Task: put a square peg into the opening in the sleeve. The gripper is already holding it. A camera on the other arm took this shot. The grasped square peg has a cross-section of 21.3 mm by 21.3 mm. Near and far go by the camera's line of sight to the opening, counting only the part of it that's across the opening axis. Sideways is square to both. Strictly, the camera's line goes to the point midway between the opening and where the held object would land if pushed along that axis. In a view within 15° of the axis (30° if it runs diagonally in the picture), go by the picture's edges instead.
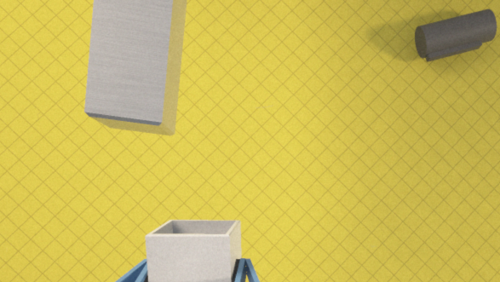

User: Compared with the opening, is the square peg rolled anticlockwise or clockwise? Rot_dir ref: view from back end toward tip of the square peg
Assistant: Anticlockwise
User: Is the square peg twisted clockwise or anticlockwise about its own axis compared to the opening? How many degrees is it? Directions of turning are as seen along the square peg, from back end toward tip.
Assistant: 5.3° anticlockwise
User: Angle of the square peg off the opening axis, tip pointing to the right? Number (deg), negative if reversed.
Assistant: -8.0
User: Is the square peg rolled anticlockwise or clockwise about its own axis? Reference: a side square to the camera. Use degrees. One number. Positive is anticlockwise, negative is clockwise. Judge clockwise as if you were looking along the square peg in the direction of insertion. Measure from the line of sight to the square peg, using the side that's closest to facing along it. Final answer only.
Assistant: -15.0
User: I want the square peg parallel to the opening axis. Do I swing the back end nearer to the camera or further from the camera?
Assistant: Nearer
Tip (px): (133, 127)
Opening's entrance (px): (197, 226)
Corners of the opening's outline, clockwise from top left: (151, 233), (172, 220), (235, 220), (225, 234)
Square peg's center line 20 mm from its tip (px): (138, 63)
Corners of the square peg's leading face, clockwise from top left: (88, 116), (158, 125), (171, 135), (110, 128)
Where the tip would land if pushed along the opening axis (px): (140, 226)
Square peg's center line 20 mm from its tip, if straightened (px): (128, 60)
